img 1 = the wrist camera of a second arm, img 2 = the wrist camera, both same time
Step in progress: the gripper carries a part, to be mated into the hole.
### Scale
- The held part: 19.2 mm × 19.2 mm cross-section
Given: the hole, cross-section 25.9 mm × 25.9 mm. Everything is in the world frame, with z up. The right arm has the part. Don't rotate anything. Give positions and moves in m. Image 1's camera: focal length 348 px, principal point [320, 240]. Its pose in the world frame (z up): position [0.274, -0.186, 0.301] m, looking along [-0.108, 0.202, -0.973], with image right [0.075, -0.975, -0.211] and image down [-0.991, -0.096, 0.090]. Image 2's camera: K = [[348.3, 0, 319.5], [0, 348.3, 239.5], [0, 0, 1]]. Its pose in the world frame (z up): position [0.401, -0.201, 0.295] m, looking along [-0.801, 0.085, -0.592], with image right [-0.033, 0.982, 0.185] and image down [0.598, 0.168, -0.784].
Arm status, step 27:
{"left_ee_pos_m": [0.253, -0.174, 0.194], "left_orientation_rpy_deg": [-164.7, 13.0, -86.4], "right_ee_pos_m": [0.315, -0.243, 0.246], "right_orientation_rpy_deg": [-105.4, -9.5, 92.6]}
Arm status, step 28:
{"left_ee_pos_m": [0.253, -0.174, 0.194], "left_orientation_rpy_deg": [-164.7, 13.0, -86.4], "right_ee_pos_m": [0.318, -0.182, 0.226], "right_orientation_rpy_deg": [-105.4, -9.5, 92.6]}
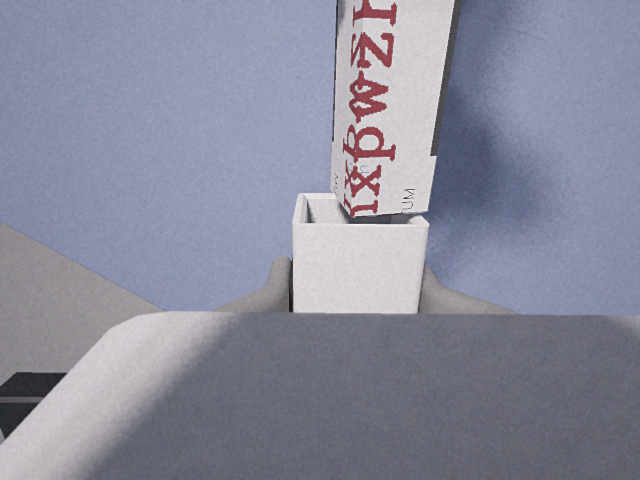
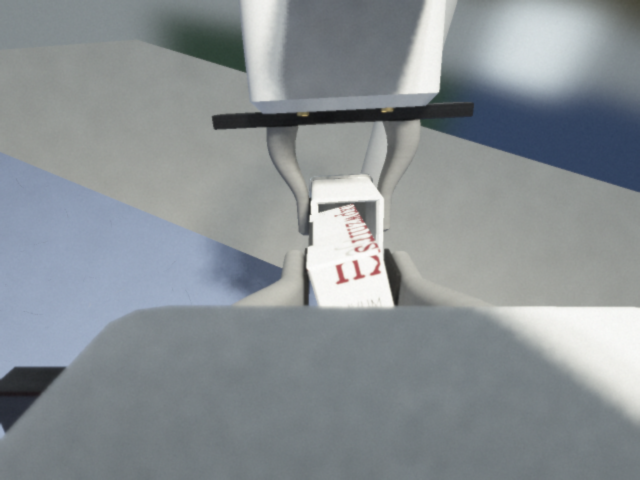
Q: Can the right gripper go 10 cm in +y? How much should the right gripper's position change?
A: [0.000, 0.100, 0.000]

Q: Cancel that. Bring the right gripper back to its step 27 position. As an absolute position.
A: [0.315, -0.243, 0.246]
